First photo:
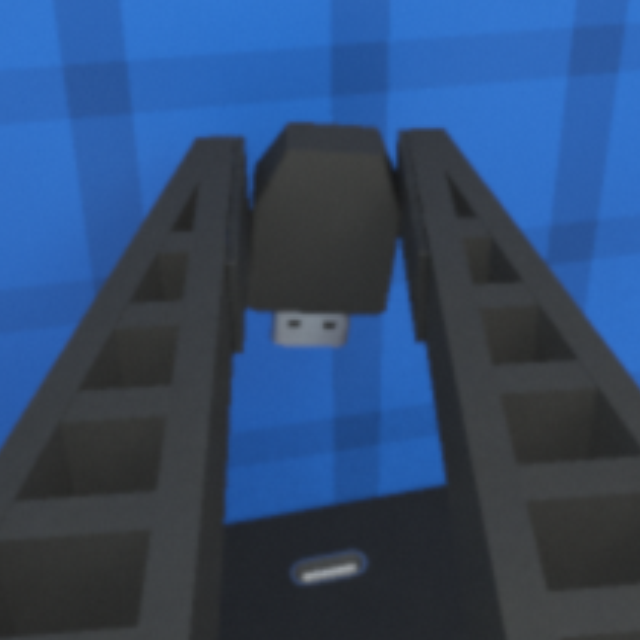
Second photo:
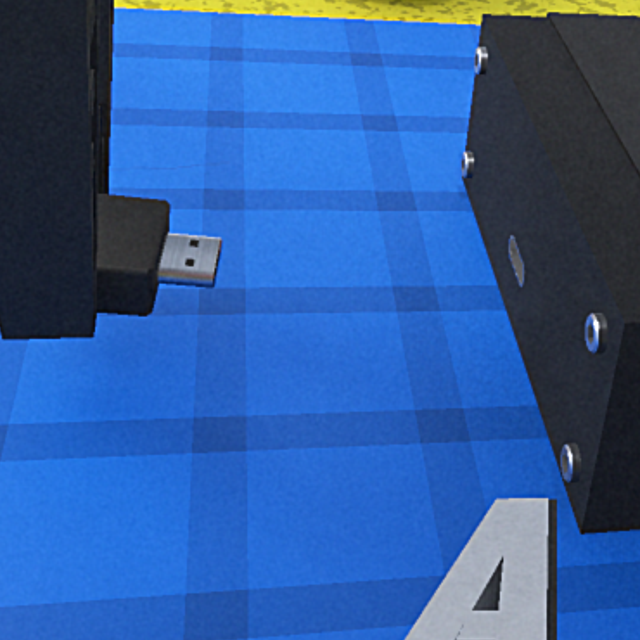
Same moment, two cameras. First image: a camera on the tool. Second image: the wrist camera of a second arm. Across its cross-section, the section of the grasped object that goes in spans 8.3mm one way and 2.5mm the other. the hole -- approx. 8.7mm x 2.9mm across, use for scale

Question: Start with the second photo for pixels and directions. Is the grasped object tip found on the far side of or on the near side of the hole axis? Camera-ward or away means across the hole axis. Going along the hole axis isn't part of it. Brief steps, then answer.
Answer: The second photo: tip at (218, 262), hole at (516, 260)
The first photo: tip at (308, 339), hole at (329, 567)
Let g be the gap along the axis, d the offset away from the second photo's camera, and s the offset downward in the second photo
s ≈ -0.2 mm
In the second photo it looks 37.5 mm out along the axis: 0.97 g + 0.24 d = 37.5
In the first photo it looks -1.4 mm across the axis (right is positive): 0.74 d - 0.67 s = -1.4
Solving: g = 39.2 mm, d = -2.1 mm
Answer: Near side

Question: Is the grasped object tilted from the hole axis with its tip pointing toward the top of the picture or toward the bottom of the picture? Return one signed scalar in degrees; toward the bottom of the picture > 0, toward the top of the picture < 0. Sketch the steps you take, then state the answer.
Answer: Tip at (218, 262)
10 mm back along its center line: (136, 255)
If it were straight, that would be at (135, 263)
The difference has a component of 8.6 px toward the top of the picture
At about 8.09 px/mm, that's 8.6 / 8.09 = 1.1 mm
Its tail end leans asin(1.1 / 10) = 6° that way, so its tip points toward the bottom of the picture
Answer: +6

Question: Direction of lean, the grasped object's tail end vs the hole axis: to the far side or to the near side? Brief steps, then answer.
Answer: If it were straight, the grasped object would be seen about 89° from end-on
It's seen about 93° from end-on
Its tail end leans 93 - 89 = 4° to the far side, so its tip points to the near side
Answer: Far side

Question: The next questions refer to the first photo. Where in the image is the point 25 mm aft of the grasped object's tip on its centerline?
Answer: (333, 144)

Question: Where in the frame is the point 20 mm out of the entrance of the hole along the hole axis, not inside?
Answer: (325, 455)

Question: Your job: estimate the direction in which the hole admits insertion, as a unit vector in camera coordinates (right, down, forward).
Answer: [-0.02, 0.87, 0.49]

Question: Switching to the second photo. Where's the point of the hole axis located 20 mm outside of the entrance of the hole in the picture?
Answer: (369, 262)

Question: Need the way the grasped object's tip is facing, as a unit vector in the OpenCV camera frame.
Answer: [0.97, 0.11, 0.20]

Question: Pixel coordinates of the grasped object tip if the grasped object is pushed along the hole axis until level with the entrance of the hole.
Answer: (520, 259)

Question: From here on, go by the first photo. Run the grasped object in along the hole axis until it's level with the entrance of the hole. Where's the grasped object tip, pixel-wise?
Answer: (318, 578)

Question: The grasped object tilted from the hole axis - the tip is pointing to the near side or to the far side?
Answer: Far side
